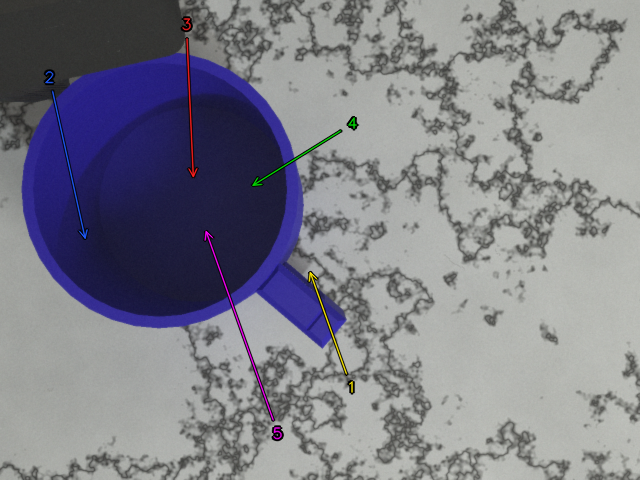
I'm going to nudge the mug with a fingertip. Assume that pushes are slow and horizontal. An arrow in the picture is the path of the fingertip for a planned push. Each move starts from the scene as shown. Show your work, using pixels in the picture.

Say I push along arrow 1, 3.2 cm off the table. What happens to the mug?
Center of mass: (197, 209)
Path: (346, 374) to (310, 272)
Looking along the push, its line passes 3.0 cm right of the center of mass.
Pushing on the right turns it counterclockwise.
Answer: It slides, and turns counterclockwise by about 15° (seen from above).

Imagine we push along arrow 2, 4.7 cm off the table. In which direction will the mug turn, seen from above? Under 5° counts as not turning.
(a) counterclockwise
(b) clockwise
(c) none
Center of mass: (197, 209)
Path: (52, 91) to (85, 238)
Looking along the push, its line passes 3.9 cm right of the center of mass.
Pushing on the right turns it counterclockwise.
Answer: a
